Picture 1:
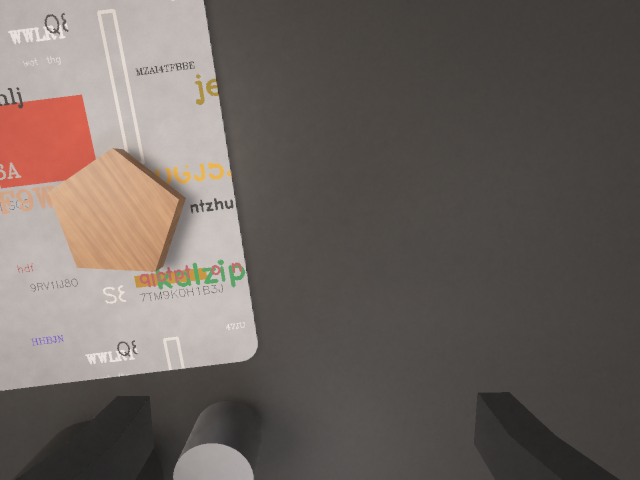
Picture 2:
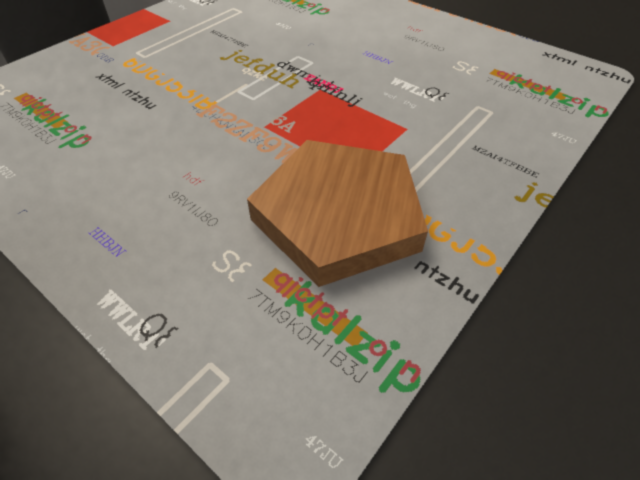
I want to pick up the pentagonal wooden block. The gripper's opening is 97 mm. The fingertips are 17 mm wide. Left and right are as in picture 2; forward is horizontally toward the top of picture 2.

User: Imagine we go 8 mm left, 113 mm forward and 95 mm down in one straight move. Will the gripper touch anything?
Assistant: No.
